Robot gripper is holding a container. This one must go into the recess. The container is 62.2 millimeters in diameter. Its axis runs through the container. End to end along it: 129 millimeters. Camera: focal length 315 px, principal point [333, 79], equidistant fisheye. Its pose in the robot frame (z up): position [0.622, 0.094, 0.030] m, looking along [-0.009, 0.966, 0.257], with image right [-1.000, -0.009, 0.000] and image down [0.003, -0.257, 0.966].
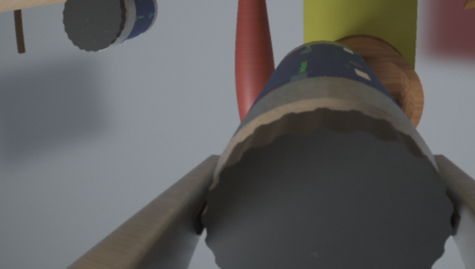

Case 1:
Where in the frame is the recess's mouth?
[366, 105]

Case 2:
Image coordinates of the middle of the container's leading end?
[322, 91]

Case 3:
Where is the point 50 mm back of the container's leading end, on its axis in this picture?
[323, 121]

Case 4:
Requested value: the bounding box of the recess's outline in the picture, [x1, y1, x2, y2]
[316, 56, 414, 150]

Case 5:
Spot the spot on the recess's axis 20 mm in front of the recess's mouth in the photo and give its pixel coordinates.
[369, 117]

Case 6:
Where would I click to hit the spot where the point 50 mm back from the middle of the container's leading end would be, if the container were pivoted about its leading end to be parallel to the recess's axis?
[320, 123]

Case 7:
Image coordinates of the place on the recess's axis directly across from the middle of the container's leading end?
[366, 108]

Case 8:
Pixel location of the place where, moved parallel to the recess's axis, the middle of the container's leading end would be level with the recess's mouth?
[322, 89]

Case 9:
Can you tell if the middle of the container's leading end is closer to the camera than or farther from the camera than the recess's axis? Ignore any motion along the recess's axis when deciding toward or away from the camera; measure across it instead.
Closer

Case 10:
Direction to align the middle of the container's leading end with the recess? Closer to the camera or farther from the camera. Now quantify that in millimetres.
Farther, 15 mm

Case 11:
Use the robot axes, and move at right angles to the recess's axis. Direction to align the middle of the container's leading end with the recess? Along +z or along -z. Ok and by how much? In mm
+z, 11 mm

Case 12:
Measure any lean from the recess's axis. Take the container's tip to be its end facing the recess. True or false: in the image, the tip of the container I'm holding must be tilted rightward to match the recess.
True

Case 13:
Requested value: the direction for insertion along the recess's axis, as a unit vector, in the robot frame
[0.00, 1.00, 0.00]

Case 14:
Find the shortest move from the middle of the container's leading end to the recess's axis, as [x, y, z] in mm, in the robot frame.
[-27.1, 0.0, 11.0]

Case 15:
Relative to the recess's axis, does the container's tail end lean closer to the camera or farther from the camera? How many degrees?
Closer, 1°
